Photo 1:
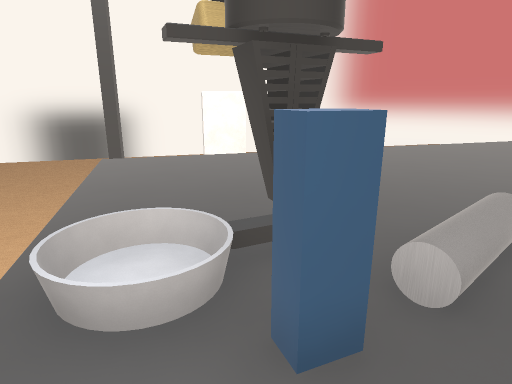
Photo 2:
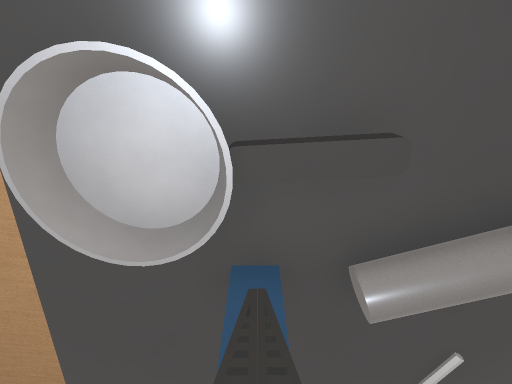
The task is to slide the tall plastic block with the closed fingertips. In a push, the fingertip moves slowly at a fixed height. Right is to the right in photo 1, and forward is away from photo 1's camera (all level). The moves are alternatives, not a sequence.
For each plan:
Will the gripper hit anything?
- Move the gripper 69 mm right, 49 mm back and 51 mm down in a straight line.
Yes.
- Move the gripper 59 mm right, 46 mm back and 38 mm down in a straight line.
Yes.
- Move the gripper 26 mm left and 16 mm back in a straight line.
No.
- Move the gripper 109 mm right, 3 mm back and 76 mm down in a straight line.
Yes.
